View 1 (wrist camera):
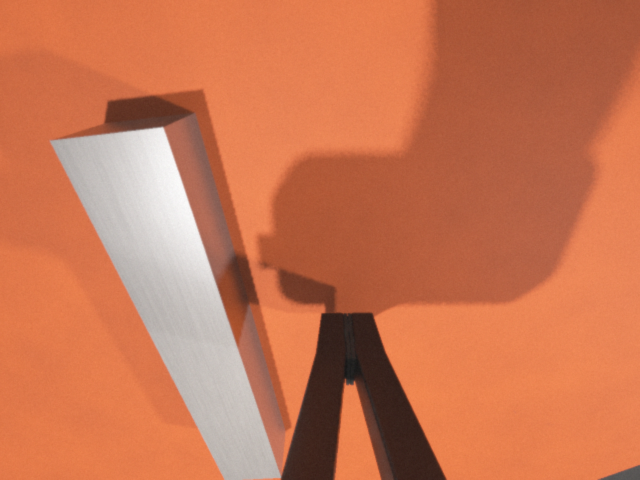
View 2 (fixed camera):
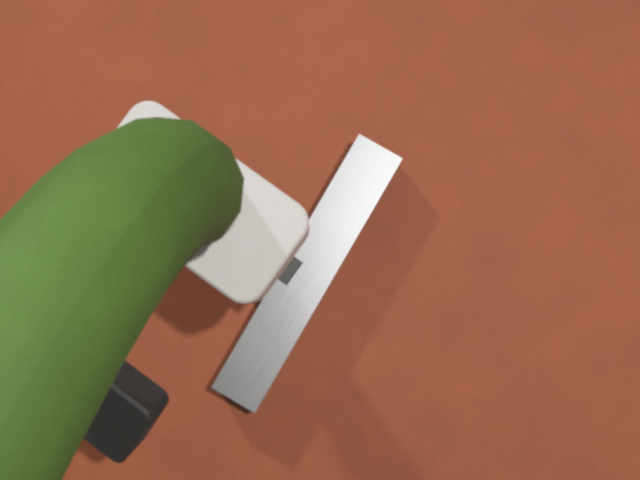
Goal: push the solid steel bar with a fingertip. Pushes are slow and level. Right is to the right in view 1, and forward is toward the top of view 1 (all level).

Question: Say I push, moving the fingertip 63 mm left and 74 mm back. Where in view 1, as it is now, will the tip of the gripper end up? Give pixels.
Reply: [226, 424]

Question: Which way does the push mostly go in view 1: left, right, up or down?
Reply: left

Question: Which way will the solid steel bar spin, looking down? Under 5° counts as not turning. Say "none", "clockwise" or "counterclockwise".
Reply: clockwise

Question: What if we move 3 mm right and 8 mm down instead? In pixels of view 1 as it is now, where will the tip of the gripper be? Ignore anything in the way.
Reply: [351, 313]
